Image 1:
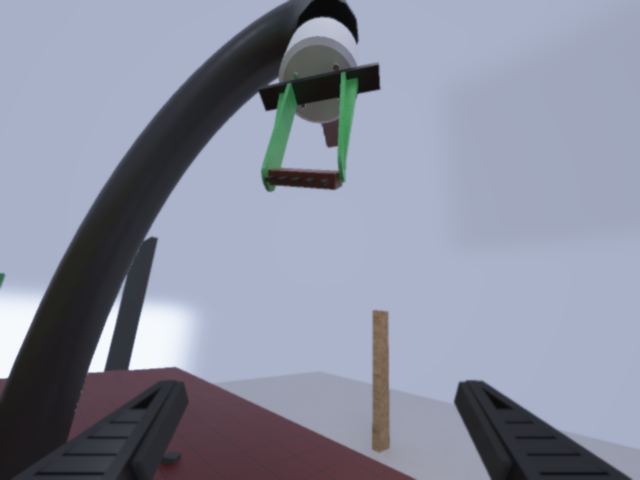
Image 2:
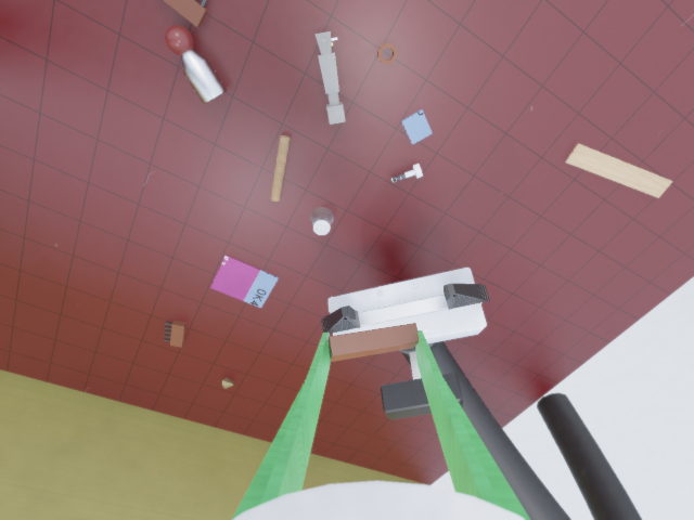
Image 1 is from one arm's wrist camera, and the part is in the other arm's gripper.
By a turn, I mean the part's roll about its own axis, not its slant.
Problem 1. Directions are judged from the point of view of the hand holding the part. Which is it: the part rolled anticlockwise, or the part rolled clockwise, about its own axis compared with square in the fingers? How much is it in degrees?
10° anticlockwise
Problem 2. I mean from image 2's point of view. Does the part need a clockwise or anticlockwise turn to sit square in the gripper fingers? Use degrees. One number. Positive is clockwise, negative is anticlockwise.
10
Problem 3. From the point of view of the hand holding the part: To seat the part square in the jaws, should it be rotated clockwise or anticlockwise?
Clockwise
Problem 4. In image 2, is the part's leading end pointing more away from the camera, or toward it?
Away
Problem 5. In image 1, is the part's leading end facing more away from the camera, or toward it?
Toward
